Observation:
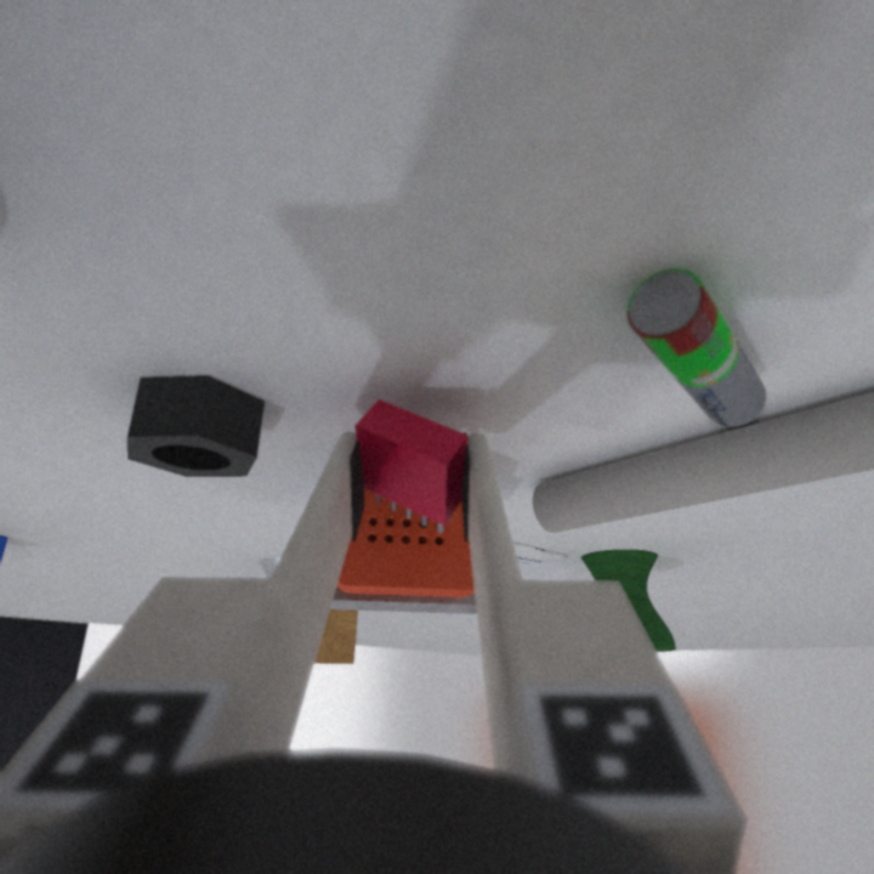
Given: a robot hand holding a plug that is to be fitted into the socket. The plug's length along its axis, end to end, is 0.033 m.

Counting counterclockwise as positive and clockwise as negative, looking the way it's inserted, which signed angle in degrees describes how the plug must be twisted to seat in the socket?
29°

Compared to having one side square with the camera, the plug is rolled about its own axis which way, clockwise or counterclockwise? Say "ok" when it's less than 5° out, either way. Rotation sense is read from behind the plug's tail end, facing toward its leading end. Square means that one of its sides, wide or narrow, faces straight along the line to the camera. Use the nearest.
clockwise

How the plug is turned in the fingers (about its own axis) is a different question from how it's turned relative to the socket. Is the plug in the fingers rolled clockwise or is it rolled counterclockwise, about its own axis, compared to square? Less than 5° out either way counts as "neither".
clockwise

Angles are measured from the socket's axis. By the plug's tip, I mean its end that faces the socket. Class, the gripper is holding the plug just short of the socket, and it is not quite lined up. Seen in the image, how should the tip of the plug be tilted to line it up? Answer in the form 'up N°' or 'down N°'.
up 21°

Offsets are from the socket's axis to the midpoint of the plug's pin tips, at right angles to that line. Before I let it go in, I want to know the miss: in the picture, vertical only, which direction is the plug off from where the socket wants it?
Up

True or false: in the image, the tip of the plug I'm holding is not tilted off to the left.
True

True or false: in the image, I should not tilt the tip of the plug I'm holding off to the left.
False

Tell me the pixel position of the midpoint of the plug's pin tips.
[413, 509]

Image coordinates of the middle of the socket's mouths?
[406, 530]

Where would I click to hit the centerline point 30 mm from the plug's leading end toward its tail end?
[411, 438]

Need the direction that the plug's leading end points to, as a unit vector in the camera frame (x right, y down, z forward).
[-0.01, 0.68, 0.73]

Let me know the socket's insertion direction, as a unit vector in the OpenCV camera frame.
[-0.09, 0.37, 0.92]

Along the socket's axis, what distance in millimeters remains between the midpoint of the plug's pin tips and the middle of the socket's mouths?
Unclear when looking along the axis: about 2 to 22 mm. A look from the side would settle it.

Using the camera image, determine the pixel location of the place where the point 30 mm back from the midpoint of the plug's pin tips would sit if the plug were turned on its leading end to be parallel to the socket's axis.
[420, 476]

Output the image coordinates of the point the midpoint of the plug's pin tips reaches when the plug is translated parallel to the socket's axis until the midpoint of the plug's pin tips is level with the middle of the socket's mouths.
[411, 520]

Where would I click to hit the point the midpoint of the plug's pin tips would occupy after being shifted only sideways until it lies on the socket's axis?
[408, 519]
